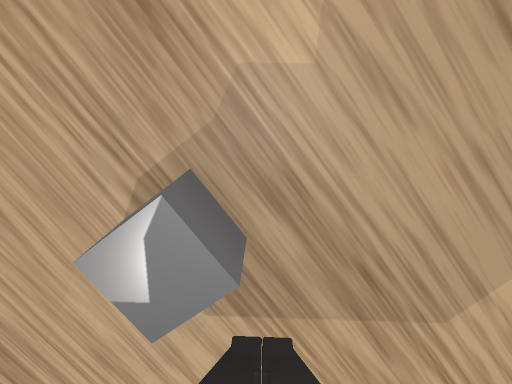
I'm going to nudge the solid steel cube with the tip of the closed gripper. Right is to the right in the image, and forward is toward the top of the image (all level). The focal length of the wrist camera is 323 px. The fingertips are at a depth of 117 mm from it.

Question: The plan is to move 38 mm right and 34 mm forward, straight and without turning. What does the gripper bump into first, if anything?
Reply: Nothing

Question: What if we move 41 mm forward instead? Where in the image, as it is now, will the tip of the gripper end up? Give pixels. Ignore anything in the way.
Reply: (262, 241)

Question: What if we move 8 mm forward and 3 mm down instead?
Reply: (262, 321)
